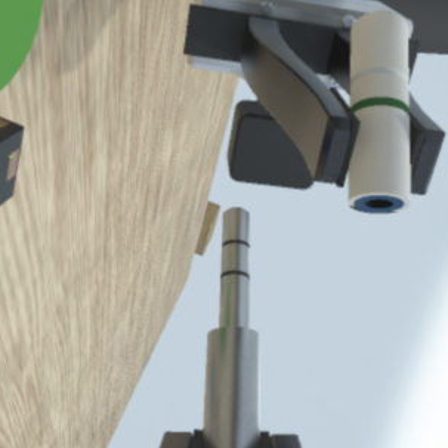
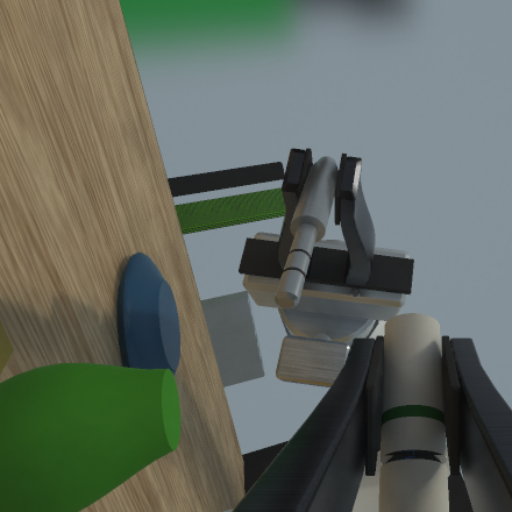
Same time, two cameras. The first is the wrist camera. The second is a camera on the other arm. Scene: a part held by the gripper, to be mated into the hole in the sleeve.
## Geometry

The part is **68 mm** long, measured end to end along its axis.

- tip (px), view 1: (236, 211)
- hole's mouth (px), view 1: (378, 203)
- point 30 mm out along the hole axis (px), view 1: (378, 332)
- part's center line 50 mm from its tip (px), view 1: (231, 436)
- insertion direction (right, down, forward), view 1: [0.08, -0.94, 0.34]
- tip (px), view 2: (285, 302)
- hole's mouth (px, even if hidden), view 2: (412, 327)
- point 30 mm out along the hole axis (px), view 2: (411, 235)
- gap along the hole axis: 5 mm
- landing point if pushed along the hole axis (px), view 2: (282, 320)
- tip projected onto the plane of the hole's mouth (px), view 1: (238, 191)
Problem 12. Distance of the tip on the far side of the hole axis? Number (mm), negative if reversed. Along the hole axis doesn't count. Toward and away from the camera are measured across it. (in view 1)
-4
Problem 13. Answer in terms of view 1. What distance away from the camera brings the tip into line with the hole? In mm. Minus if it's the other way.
+4
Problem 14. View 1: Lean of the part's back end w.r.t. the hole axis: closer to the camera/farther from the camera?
closer
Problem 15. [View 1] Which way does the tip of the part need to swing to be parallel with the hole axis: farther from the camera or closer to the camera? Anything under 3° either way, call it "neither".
closer
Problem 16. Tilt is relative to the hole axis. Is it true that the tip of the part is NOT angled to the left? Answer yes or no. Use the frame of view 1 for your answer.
no
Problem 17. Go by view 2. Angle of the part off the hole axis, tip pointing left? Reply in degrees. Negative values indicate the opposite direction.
+2.9
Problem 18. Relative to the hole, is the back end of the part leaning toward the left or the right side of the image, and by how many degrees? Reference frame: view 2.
Toward the right side, 2.9 degrees
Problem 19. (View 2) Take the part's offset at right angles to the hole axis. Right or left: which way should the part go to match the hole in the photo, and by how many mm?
Right, 33 mm
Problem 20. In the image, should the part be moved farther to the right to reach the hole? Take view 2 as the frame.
Yes
